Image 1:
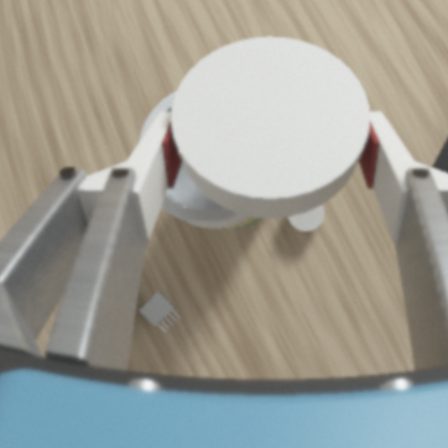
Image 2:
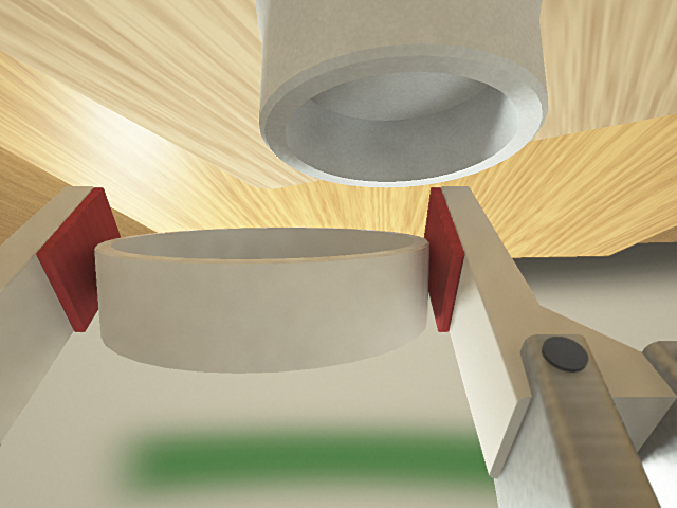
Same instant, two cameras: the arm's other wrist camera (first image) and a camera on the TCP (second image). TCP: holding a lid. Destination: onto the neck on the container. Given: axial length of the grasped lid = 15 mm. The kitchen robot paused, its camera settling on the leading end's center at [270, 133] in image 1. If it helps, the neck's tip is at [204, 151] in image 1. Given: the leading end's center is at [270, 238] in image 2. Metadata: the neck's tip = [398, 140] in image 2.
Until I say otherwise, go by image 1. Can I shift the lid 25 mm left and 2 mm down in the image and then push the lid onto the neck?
Not yet. Swing the lid's tail end 20 degrees down in the image, pivoting on its leading end. Then make that move, and slide it straight on.
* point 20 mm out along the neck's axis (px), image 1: [195, 139]
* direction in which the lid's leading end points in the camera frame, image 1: [0.00, 0.54, 0.84]
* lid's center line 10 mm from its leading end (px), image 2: [271, 289]
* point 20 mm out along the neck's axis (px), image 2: [401, 237]
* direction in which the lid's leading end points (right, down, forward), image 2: [0.00, -0.99, -0.13]
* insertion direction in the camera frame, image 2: [0.00, -0.98, 0.22]
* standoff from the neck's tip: 20 mm
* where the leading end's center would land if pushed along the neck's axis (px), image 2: [273, 145]
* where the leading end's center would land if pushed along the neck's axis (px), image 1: [270, 145]

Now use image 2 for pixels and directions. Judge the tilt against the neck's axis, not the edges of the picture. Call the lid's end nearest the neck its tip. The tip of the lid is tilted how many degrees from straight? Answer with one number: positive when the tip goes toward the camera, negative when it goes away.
+20°

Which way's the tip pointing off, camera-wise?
Toward the camera.
